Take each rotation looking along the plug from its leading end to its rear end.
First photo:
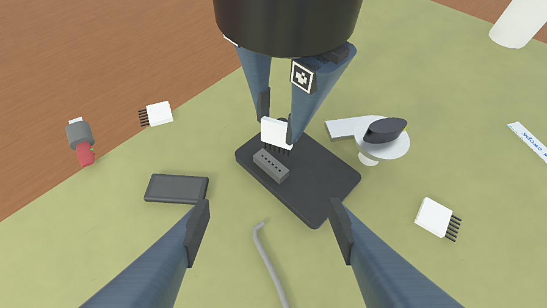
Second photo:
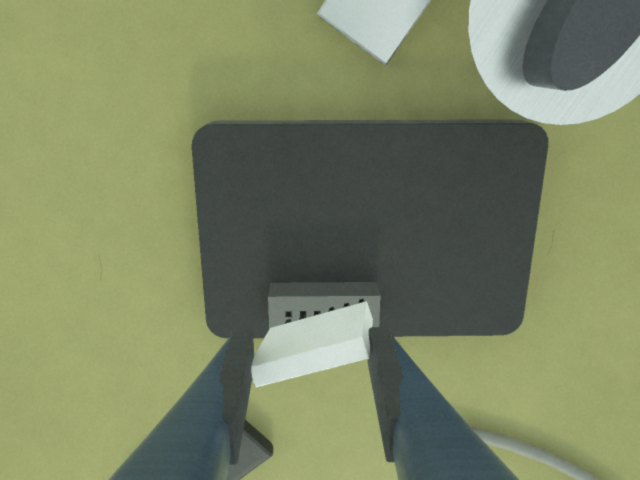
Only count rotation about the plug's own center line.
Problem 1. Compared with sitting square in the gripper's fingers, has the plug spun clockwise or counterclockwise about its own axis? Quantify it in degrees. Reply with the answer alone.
clockwise, 18.5°
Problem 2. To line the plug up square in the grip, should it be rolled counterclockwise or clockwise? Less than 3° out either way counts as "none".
counterclockwise
